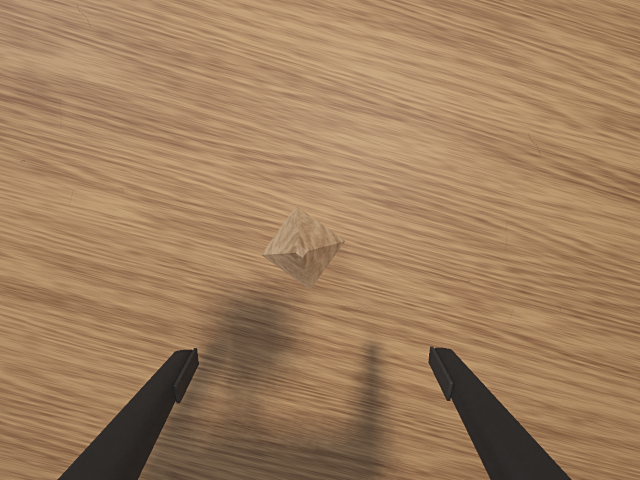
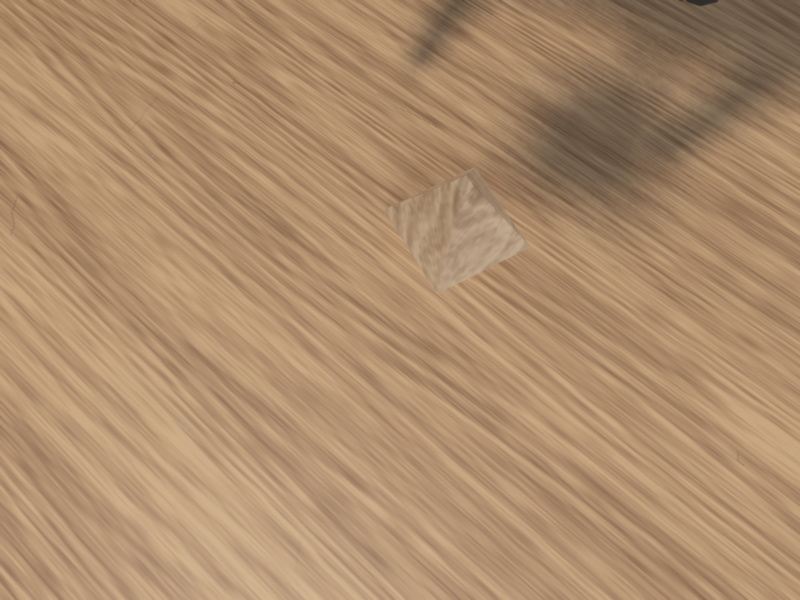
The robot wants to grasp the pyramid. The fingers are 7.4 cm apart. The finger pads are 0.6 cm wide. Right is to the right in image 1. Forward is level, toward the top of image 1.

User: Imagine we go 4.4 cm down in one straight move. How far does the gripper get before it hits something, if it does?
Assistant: All the way
